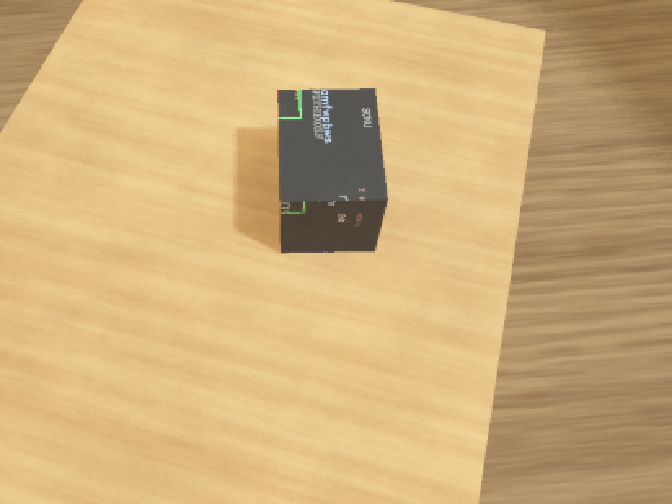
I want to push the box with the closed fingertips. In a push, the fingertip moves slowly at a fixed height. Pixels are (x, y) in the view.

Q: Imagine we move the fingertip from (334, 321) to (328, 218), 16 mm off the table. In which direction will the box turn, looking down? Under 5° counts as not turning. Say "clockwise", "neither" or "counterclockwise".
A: neither

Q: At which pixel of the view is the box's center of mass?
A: (327, 172)

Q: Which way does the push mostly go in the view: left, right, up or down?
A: up
